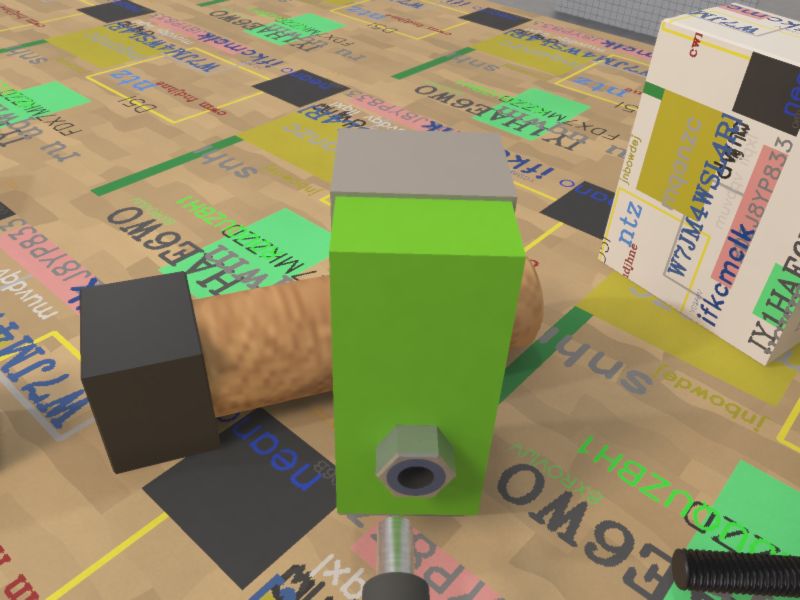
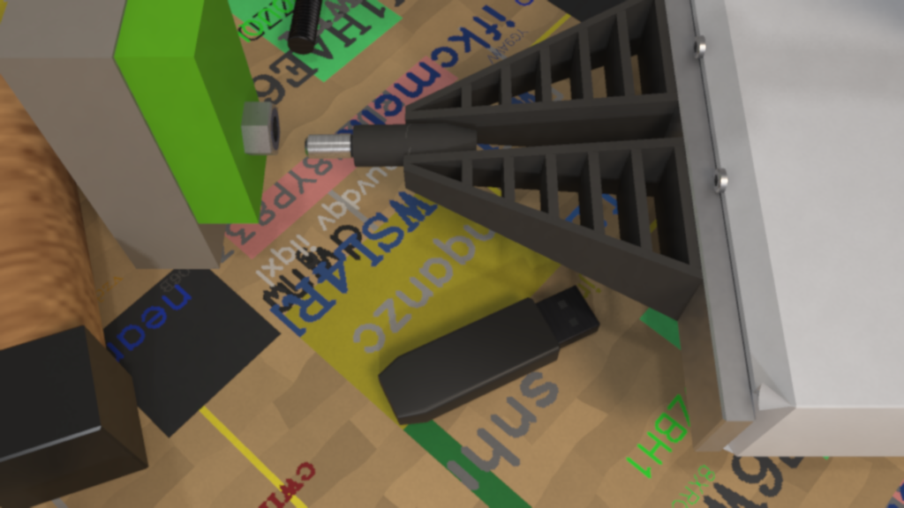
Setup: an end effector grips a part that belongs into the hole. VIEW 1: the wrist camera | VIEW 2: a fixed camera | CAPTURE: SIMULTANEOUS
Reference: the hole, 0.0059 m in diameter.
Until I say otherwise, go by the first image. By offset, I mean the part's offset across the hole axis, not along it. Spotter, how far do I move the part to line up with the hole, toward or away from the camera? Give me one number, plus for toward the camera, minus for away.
+1.9 mm

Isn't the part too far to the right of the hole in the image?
No
